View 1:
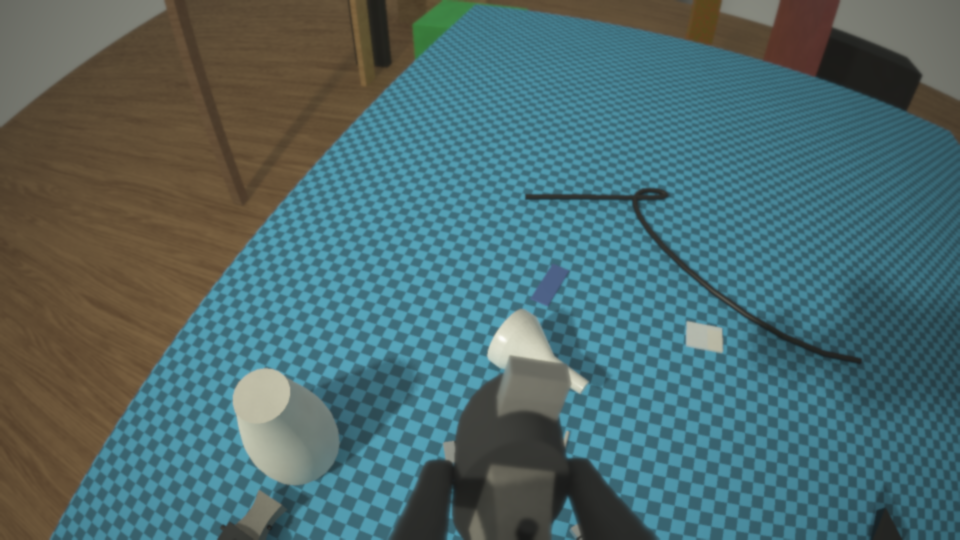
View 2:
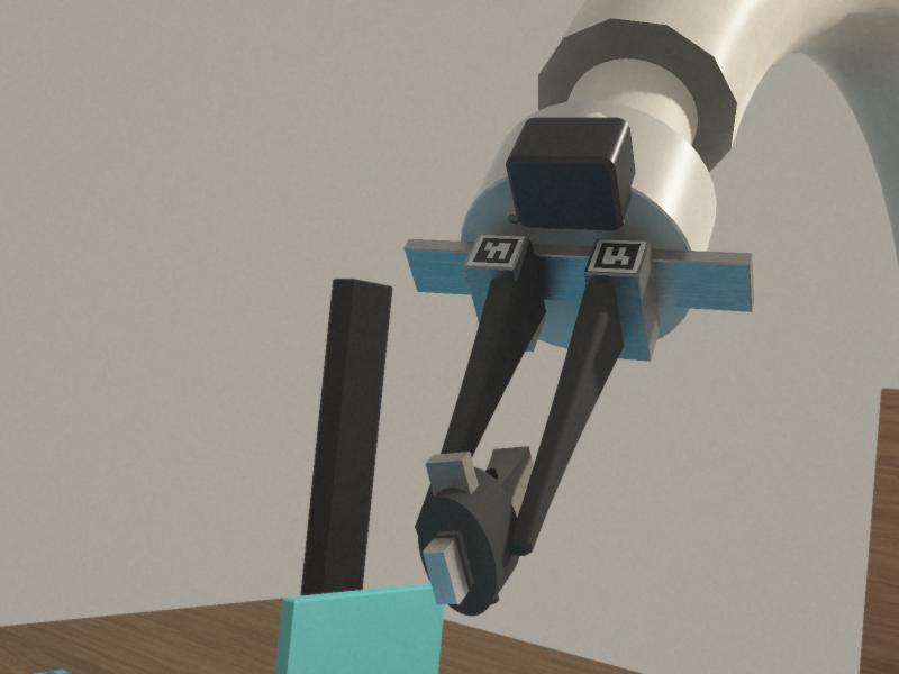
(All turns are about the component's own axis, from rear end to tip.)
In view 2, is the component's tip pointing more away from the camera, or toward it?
Toward
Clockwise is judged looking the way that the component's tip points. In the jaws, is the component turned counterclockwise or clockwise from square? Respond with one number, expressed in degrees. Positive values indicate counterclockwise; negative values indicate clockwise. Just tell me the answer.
-11.7
